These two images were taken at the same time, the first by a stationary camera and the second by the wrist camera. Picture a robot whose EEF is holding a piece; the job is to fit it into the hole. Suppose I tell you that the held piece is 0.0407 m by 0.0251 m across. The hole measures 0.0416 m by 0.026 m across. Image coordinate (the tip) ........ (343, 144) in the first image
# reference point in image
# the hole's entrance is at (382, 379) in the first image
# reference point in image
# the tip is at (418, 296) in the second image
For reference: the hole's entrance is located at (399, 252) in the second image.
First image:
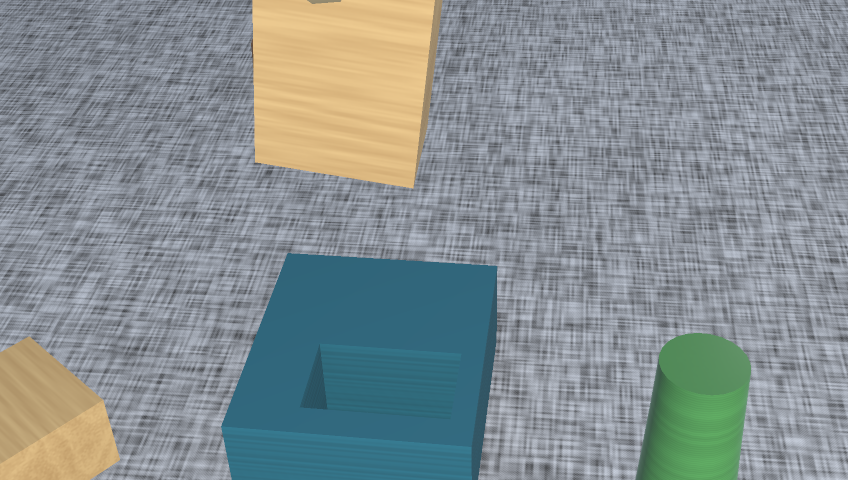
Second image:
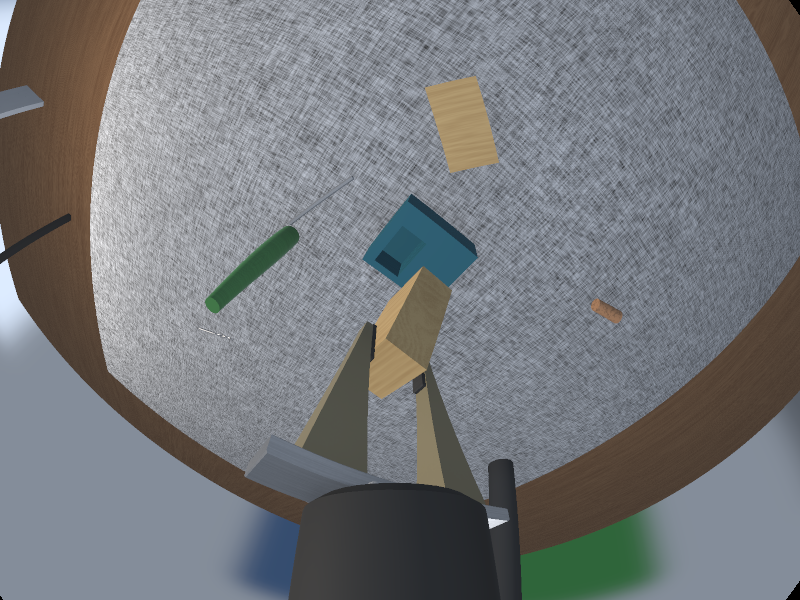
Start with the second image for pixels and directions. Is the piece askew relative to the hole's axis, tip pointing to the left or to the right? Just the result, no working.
right
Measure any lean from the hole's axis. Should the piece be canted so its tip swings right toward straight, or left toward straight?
Left
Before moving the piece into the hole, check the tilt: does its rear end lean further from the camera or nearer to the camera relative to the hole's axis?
further
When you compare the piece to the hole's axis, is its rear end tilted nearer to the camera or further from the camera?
further
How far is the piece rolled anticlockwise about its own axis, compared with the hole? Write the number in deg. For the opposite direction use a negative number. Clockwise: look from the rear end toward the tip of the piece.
0.0
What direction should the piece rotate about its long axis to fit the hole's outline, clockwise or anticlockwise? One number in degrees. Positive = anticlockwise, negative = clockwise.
0.0
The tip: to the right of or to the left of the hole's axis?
right
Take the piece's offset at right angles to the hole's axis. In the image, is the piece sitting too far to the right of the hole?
Yes
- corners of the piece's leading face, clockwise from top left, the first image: (278, 103), (427, 127), (413, 188), (255, 162)
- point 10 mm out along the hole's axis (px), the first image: (380, 353)
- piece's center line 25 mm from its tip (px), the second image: (408, 317)
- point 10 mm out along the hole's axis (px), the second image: (398, 256)
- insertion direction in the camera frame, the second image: [0.14, -0.52, 0.84]
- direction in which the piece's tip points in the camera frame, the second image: [0.31, -0.54, 0.78]
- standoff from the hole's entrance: 65.1 mm
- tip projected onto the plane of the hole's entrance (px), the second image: (424, 257)
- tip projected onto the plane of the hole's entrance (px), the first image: (360, 331)
